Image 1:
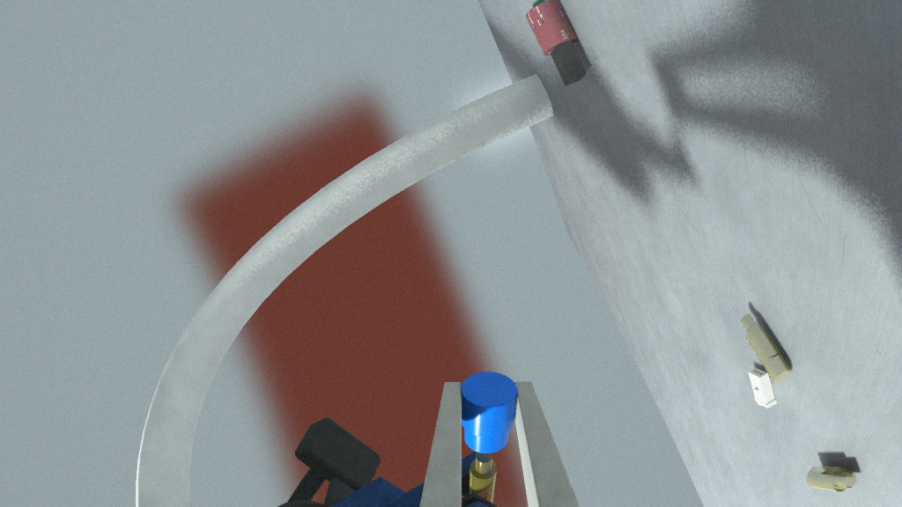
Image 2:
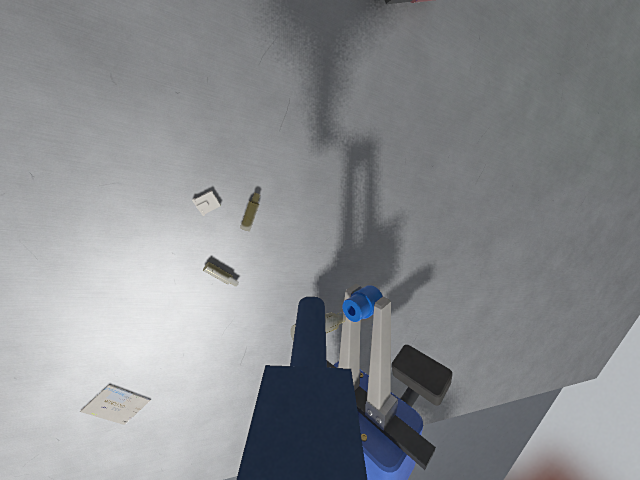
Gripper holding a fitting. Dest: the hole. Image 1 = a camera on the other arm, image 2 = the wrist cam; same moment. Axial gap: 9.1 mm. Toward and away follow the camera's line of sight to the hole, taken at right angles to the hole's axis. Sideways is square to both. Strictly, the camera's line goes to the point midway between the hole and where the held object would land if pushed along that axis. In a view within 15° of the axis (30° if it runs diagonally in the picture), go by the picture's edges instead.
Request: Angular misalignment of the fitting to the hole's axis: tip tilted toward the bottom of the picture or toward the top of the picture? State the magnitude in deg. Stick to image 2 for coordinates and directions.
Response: down, 6.9°
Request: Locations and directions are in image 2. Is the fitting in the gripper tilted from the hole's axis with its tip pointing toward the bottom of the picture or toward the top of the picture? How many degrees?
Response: down, 6.9°
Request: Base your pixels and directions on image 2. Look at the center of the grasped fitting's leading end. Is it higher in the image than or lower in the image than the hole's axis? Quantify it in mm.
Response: lower, 0.5 mm
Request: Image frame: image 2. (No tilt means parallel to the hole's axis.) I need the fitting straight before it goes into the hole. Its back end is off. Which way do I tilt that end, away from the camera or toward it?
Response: Away from the camera.
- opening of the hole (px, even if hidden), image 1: (486, 438)
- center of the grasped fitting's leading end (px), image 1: (484, 456)
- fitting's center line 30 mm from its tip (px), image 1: (481, 493)
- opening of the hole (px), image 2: (351, 310)
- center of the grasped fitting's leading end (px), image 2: (342, 317)
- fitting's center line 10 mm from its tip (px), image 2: (331, 321)
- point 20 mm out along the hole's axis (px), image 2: (329, 323)
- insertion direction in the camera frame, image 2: [0.71, -0.19, 0.68]
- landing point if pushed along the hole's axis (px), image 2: (351, 311)
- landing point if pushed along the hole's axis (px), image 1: (485, 439)
